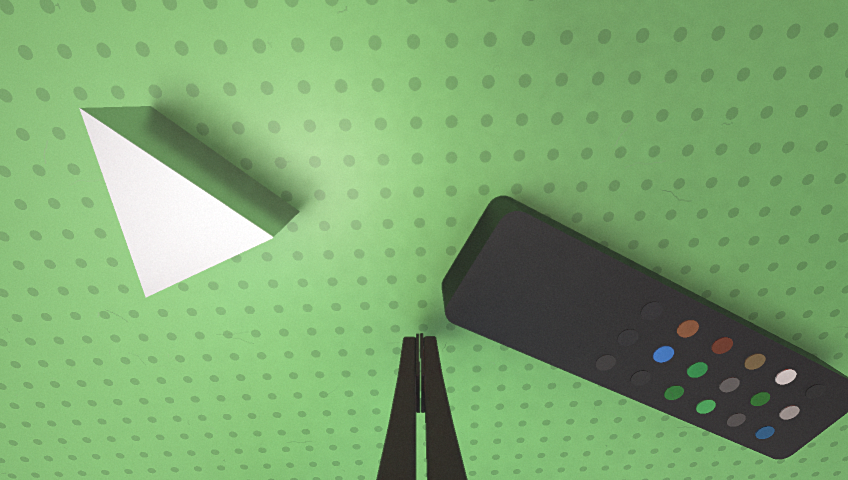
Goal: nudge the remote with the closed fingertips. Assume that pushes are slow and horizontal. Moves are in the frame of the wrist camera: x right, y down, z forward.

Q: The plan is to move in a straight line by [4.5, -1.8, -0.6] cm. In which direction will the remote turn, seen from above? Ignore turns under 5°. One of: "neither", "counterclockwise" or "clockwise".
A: clockwise
